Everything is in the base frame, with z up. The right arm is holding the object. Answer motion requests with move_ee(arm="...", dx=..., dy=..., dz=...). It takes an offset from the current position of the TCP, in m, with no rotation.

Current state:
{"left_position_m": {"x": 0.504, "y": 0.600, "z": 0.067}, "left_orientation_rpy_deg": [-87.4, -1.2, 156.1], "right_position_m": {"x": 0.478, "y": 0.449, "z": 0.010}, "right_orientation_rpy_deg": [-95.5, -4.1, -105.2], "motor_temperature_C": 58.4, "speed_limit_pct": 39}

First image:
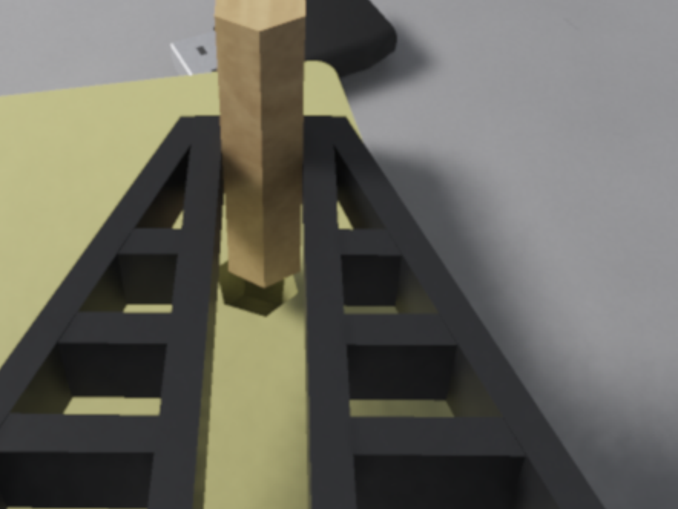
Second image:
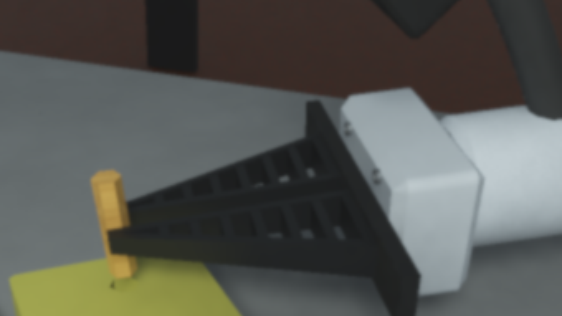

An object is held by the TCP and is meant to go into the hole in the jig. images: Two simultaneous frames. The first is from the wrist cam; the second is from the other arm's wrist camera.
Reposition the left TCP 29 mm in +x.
move_ee(arm="left", dx=0.029, dy=0.000, dz=0.000)
